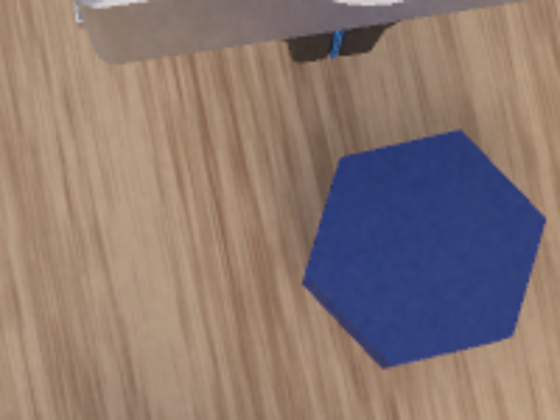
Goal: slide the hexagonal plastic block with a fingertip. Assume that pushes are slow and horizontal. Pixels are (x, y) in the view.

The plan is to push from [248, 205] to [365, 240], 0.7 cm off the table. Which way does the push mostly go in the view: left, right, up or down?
right

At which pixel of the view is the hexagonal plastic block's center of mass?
[420, 252]

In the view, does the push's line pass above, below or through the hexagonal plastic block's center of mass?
Through it

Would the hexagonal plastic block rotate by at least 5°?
No
